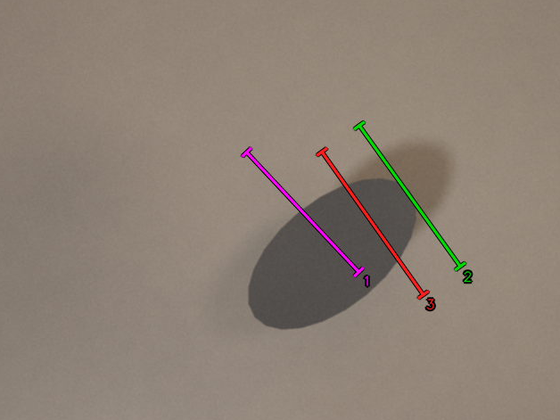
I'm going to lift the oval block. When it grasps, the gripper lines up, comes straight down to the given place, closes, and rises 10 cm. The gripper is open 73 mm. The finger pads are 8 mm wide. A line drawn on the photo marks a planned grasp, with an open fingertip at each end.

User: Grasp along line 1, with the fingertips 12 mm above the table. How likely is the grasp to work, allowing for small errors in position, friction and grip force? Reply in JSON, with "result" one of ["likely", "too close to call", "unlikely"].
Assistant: {"result": "unlikely"}
